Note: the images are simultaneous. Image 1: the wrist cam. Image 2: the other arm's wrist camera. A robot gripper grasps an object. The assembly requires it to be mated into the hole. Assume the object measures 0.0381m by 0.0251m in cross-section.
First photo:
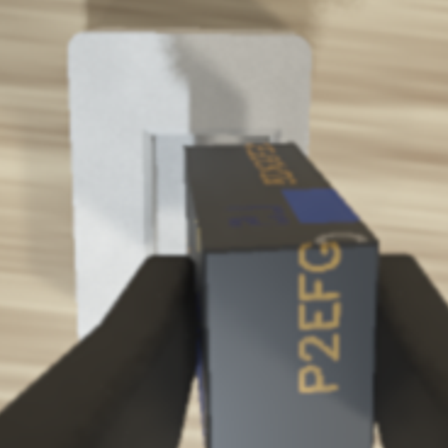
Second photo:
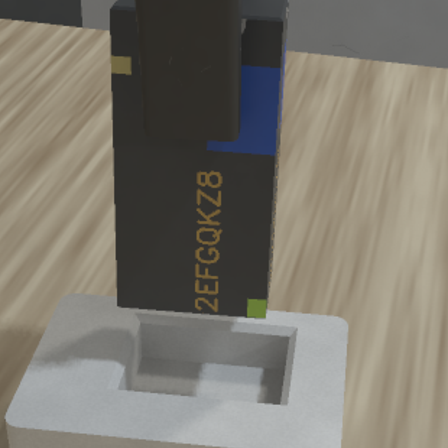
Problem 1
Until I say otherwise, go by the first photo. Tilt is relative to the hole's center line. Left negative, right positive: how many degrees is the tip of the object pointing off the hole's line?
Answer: -5°

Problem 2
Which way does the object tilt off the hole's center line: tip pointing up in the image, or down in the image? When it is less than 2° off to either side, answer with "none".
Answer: none

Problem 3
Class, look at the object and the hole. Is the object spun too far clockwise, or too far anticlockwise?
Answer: anticlockwise

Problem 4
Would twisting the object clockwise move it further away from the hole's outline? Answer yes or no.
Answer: No

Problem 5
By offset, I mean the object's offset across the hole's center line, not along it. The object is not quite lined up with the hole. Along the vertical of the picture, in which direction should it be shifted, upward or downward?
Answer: Downward

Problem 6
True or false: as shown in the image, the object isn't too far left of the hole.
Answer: True

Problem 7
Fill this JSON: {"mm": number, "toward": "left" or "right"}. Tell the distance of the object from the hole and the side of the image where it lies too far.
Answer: {"mm": 7.2, "toward": "right"}

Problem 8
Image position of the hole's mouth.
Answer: (211, 220)

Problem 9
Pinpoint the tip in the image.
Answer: (240, 224)

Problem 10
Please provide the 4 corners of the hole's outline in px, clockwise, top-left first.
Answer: (150, 135), (272, 136), (268, 300), (153, 299)

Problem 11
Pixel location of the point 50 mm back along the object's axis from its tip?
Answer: (268, 303)

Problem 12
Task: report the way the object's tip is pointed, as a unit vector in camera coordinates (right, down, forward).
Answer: [-0.12, -0.25, 0.96]

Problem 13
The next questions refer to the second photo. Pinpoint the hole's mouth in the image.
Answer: (206, 356)

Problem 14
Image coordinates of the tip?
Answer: (197, 290)

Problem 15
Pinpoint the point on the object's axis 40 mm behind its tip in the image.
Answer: (200, 149)

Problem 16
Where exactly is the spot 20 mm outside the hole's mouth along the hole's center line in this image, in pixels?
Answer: (206, 295)

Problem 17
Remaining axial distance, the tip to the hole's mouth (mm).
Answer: 16.5 mm

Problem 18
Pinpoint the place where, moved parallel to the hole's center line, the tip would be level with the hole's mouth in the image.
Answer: (197, 339)

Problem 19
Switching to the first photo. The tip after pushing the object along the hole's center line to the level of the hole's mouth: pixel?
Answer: (240, 206)
